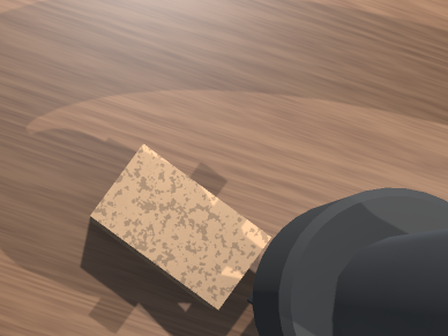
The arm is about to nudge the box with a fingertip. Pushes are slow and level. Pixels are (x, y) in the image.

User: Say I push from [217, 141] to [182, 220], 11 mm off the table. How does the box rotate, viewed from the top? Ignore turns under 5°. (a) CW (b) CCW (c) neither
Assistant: c
